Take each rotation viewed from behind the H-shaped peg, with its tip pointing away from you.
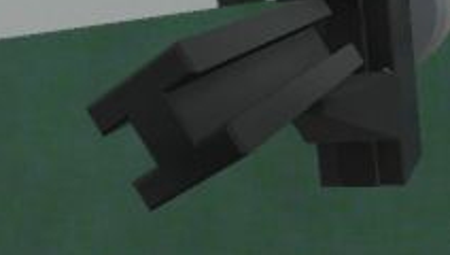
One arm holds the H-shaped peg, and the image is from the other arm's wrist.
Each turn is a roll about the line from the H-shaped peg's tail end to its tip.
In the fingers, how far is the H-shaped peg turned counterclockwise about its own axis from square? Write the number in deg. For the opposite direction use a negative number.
-27
